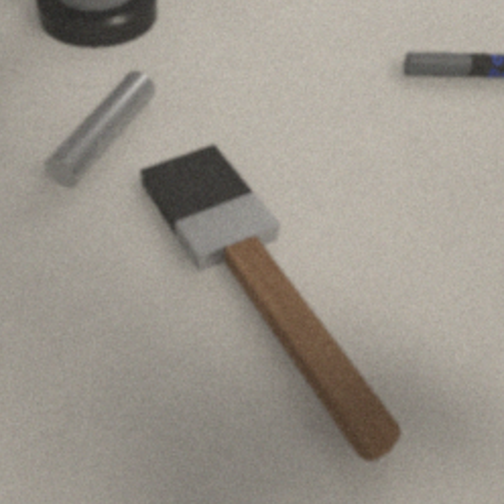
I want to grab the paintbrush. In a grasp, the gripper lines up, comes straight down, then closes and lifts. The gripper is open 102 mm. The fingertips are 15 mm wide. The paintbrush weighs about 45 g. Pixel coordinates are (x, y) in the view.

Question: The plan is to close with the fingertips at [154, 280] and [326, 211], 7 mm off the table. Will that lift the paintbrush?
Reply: Yes.
